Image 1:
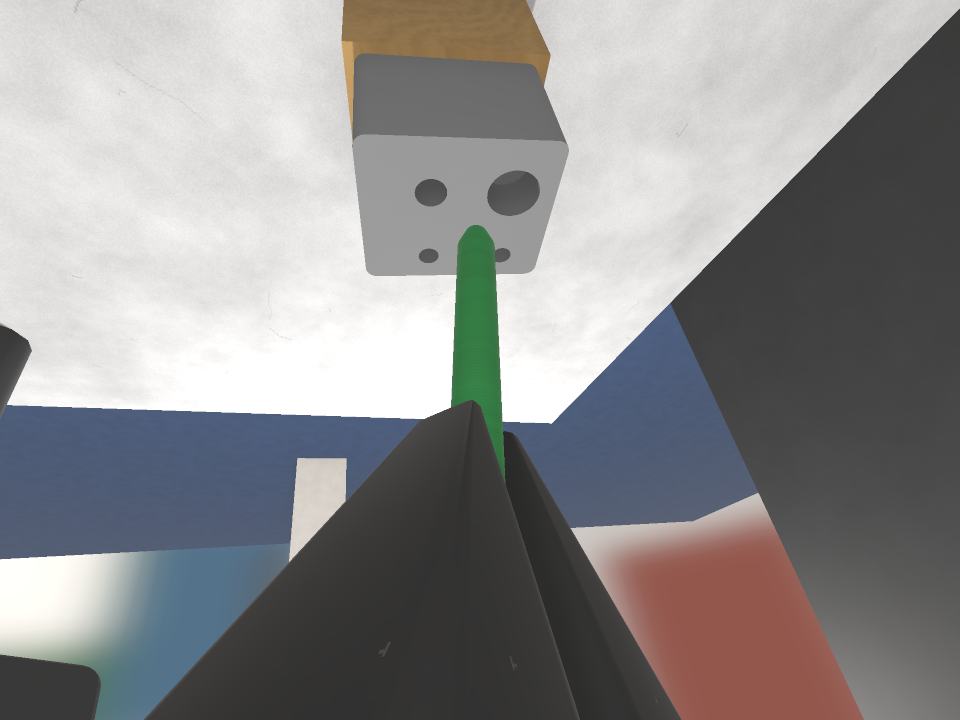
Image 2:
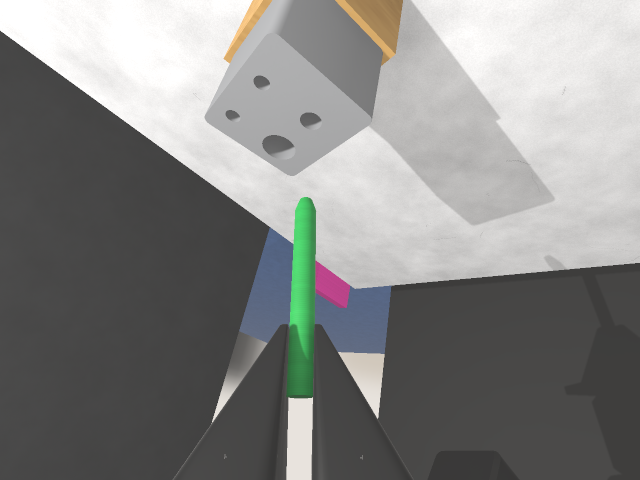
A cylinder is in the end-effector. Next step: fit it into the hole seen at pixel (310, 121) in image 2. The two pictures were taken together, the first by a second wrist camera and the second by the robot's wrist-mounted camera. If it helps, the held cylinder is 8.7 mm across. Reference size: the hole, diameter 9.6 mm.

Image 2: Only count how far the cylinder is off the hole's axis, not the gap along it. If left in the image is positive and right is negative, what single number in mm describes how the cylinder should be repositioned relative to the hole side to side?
+6.6 mm
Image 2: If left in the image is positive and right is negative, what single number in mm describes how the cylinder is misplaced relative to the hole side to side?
-6.6 mm
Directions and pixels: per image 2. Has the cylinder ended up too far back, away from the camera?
Yes
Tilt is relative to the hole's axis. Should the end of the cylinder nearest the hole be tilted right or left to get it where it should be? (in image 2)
right
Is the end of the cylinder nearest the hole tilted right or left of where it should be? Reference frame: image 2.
left
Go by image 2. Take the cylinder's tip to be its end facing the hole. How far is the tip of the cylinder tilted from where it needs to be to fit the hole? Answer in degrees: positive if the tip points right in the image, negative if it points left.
-10°
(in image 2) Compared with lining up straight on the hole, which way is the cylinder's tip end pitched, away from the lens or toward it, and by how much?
Away from the lens, 4°
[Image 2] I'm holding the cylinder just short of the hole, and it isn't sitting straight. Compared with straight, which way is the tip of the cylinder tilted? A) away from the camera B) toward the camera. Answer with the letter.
A
